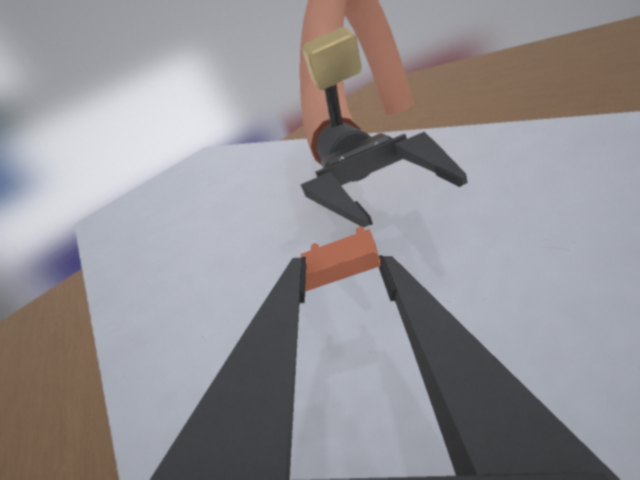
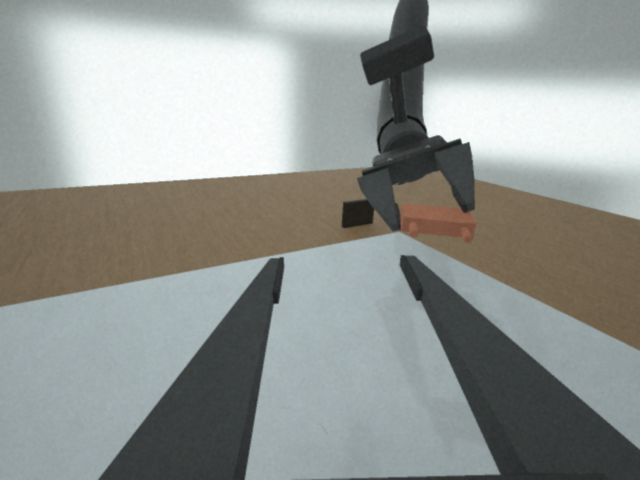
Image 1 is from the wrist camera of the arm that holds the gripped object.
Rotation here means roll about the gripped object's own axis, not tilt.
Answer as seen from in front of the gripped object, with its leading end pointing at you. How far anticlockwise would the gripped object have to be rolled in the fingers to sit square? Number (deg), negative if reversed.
23

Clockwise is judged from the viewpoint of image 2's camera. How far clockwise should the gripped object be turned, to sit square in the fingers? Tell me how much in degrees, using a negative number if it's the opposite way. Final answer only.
-23
